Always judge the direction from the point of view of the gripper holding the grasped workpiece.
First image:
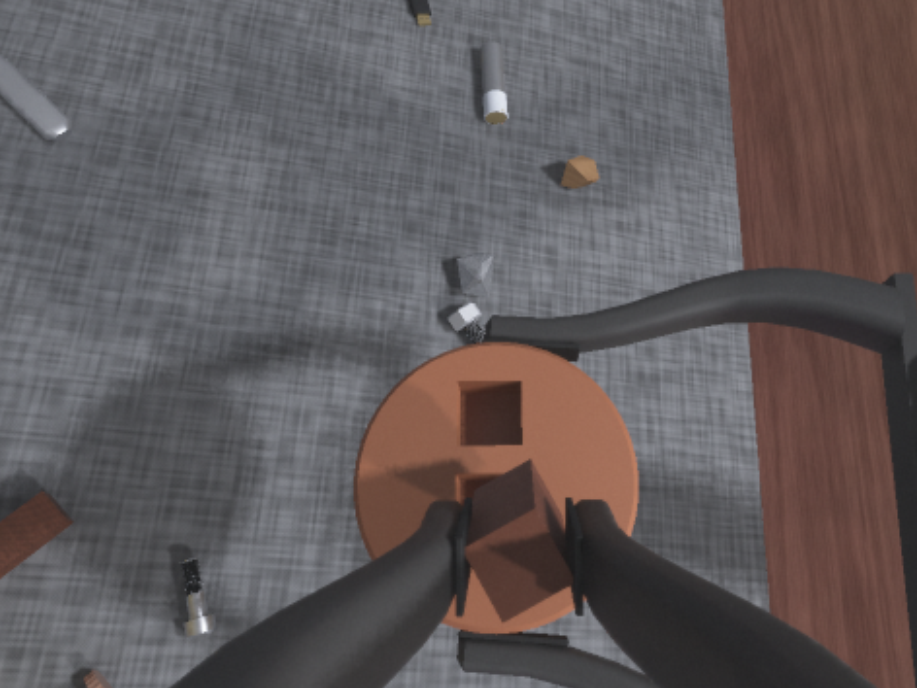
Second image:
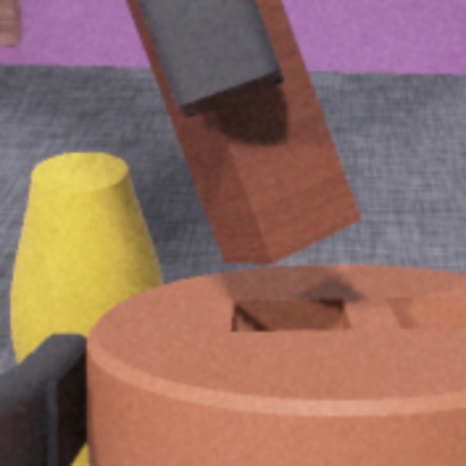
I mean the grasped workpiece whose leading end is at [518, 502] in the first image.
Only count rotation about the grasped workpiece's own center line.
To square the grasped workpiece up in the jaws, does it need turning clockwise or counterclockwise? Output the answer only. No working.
clockwise
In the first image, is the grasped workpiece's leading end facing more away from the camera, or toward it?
away
